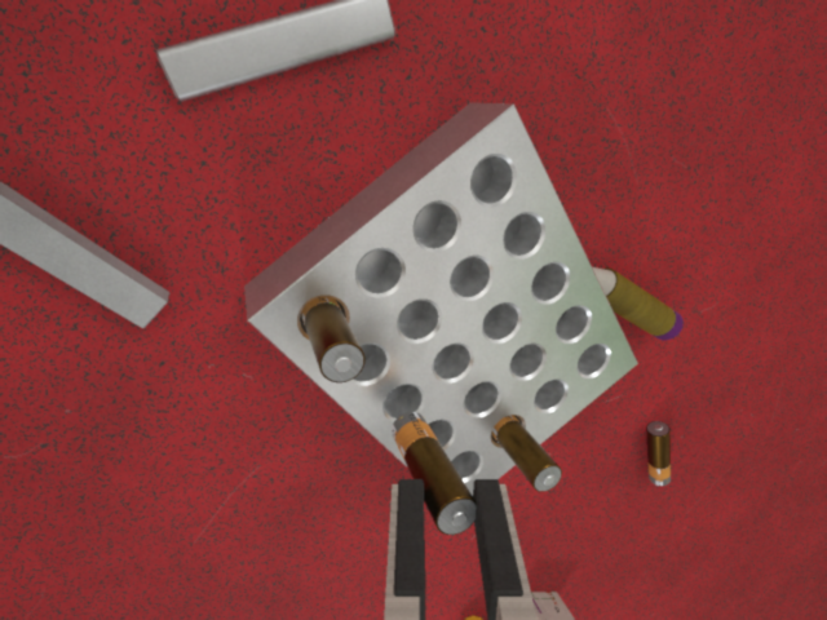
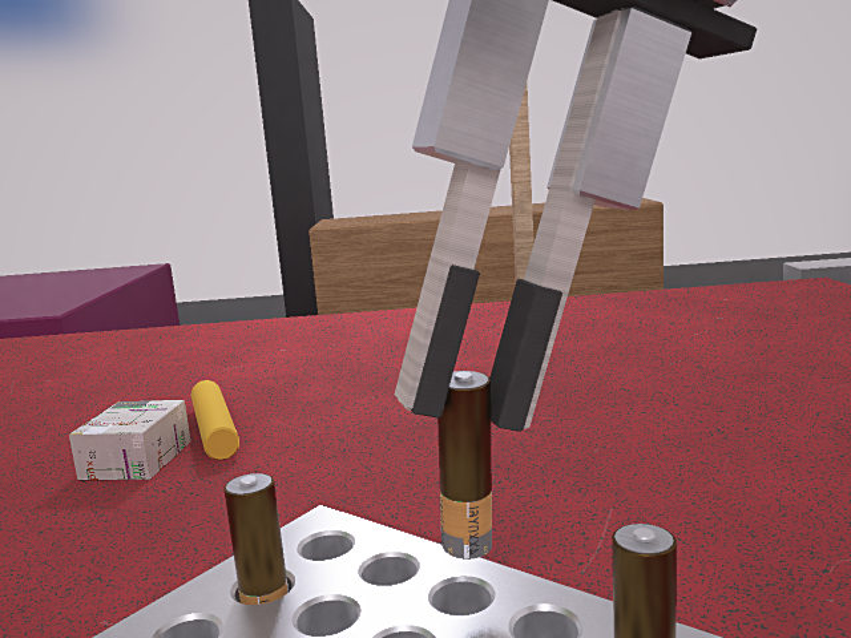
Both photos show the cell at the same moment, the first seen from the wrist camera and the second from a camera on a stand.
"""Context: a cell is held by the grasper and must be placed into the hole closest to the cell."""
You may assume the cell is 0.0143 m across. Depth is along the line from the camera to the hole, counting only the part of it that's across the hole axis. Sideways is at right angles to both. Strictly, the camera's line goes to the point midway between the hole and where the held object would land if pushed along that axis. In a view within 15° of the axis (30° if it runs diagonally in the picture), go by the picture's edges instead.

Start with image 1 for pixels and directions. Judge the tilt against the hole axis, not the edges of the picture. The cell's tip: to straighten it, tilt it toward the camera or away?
Toward, by 4°.

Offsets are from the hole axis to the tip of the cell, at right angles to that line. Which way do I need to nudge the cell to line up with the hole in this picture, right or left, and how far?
Right, 3.3 mm

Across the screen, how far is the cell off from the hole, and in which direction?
3.3 mm to the left

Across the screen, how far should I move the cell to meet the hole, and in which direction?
3.3 mm to the right
